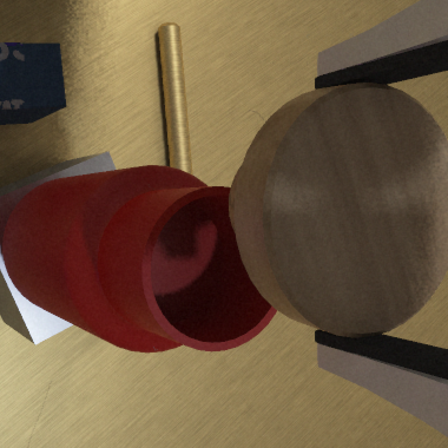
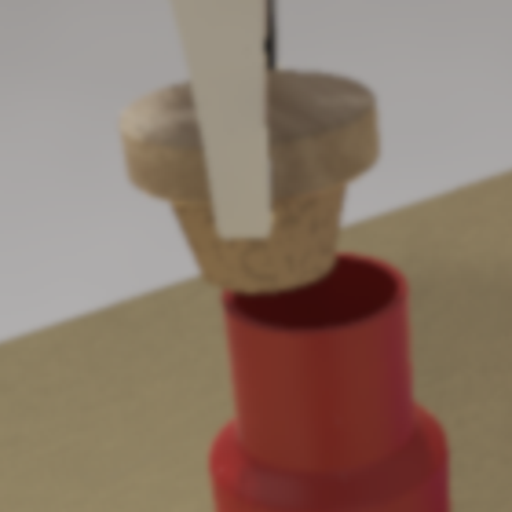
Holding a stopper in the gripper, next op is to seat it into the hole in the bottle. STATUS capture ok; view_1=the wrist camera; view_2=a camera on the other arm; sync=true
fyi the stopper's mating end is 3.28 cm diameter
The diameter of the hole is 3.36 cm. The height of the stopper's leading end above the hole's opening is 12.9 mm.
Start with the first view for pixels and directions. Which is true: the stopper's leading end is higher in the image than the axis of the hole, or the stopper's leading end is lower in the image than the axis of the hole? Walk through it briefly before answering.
Leading end at (278, 202), hole at (219, 268)
Gap along the axis ≈ 12.9 mm
Pushed straight in, it lands at (249, 203)
Its miss has a component of 67.1 px toward the top of the picture
Scale that way ≈ 4.35 px/mm
Offset = 67.1 / 4.35 = 15.4 mm
Final answer: Higher

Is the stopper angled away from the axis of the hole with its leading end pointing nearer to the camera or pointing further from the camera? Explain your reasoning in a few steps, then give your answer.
Leading end at (278, 202)
30 mm back along its center line: (370, 211)
If it were straight, that would be at (367, 201)
The difference has a component of 3.7 px further from the camera
At about 4.41 px/mm, that's 3.7 / 4.41 = 0.8 mm
Its rear end leans asin(0.8 / 30) = 2° that way, so its leading end points nearer to the camera
Final answer: Nearer

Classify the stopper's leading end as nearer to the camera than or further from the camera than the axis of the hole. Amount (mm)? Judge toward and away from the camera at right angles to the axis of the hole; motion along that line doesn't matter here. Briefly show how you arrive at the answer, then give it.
The first view: leading end at (278, 202), hole at (219, 268)
The second view: leading end at (267, 265), hole at (315, 290)
Let g be the gap along the axis, d the offset away from the first view's camera, and s the offset downward in the first view
s ≈ -15.4 mm
In the first view it looks 10.5 mm out along the axis: 0.46 g + 0.88 d + 0.09 s = 10.5
In the second view it looks 5.3 mm out along the axis: 0.9 g + 0.05 d + 0.43 s = 5.3
Solving: g = 12.9 mm, d = 6.8 mm
Final answer: 6.8 mm further
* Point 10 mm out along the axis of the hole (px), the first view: (240, 272)
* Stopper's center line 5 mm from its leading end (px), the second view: (264, 240)
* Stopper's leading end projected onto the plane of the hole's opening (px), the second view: (274, 326)

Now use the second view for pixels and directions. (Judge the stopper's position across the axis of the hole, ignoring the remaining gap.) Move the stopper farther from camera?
Yes

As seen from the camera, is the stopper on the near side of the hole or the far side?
near
